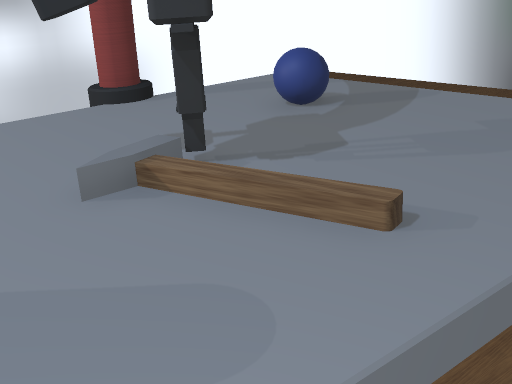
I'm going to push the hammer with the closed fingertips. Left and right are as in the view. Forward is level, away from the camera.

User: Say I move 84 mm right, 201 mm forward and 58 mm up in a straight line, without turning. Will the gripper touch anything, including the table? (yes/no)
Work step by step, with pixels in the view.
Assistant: Path of the gripper's tip: (195, 148) to (280, 49)
Height above the table: 11 mm to 69 mm
Nothing is in the way.
Answer: no
